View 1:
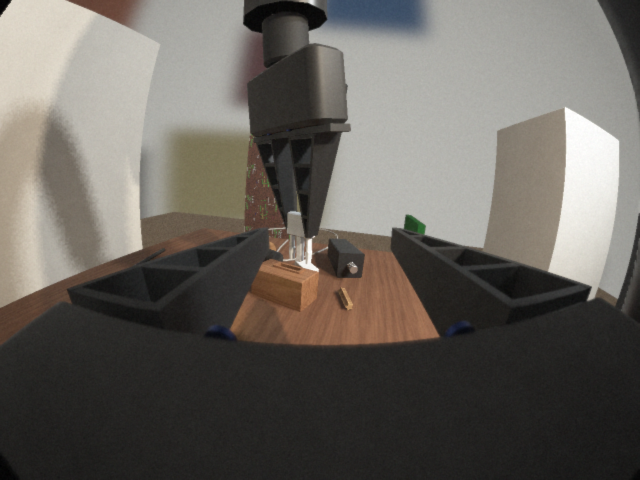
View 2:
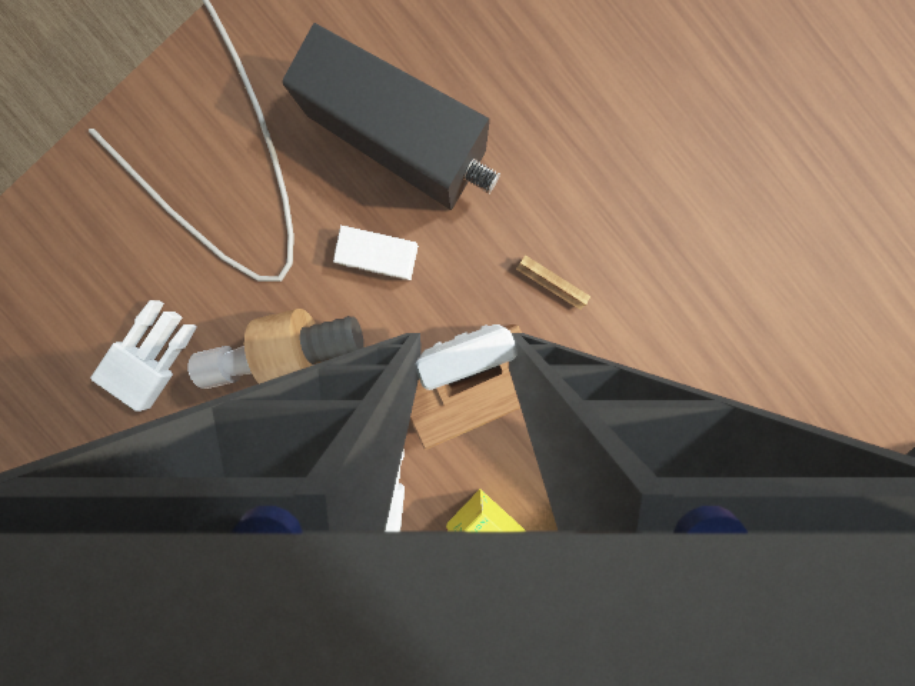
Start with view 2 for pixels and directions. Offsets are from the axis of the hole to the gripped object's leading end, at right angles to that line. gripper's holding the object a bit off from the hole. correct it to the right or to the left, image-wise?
to the right
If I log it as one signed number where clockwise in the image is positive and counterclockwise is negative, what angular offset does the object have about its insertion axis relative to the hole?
4°
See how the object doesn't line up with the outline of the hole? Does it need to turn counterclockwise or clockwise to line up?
counterclockwise
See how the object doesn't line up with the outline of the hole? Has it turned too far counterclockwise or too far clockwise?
clockwise
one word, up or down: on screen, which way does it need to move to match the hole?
down
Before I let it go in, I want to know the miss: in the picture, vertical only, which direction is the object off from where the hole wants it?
Up
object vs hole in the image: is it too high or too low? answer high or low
high
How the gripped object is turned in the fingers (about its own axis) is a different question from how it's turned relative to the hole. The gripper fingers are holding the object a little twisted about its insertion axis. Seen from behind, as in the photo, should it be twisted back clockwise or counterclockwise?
Clockwise
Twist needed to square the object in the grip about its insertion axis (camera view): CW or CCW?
CW
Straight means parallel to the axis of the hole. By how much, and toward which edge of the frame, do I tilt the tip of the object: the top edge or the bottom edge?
3° toward the bottom edge
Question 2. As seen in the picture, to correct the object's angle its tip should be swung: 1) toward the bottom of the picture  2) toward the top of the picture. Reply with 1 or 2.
1
